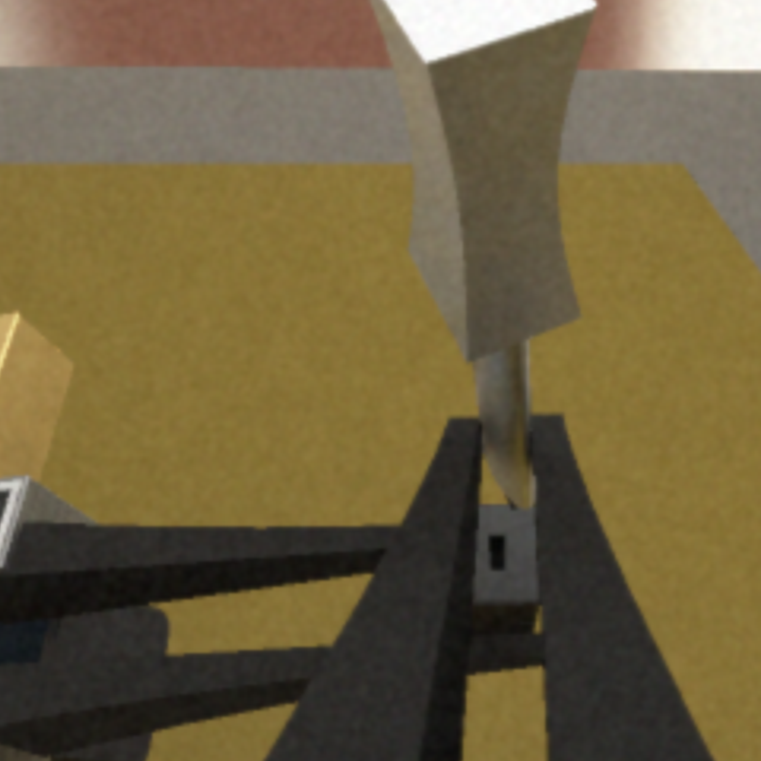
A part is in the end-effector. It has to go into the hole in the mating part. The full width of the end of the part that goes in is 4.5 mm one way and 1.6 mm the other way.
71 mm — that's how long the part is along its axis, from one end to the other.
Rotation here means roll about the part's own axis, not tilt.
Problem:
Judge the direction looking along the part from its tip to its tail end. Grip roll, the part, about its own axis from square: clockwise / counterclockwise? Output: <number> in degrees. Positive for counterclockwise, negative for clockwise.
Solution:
-23
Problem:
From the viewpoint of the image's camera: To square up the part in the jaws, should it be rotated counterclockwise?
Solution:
No
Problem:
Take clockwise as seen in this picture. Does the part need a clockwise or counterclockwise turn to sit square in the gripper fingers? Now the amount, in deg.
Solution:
Clockwise, 23°
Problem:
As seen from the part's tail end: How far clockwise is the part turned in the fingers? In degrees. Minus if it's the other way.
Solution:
-23
